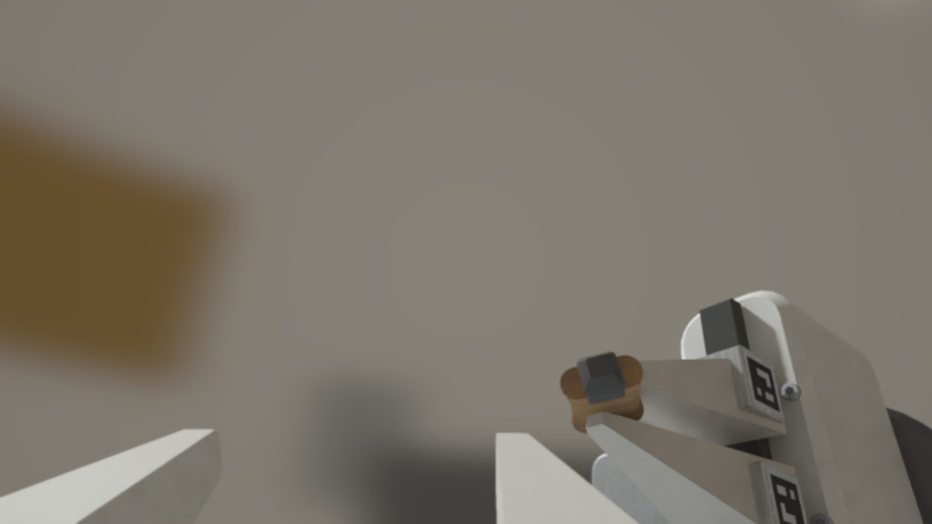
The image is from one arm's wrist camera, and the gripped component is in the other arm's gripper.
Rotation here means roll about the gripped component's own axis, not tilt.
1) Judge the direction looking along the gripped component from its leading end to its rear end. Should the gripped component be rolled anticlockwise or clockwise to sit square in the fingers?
Clockwise

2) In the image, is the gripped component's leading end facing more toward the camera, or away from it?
Toward

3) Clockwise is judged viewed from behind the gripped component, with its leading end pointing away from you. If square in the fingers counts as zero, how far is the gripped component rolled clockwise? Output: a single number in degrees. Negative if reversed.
13
